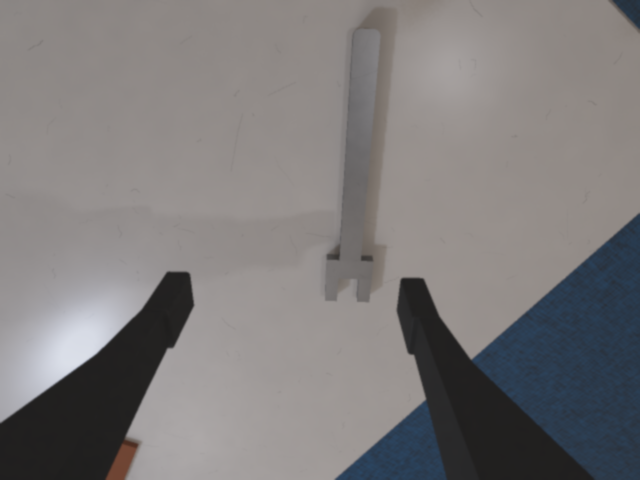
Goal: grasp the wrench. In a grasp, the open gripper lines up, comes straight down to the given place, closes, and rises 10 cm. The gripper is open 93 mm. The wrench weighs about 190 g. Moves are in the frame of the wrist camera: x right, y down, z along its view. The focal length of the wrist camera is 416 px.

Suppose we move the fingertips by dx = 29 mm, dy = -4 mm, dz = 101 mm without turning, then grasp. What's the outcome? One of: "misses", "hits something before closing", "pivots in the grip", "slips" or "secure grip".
secure grip

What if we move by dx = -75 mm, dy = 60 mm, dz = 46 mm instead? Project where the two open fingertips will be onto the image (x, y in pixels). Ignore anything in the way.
(85, 386) and (250, 390)

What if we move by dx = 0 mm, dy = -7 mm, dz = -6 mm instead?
(188, 275) and (400, 280)
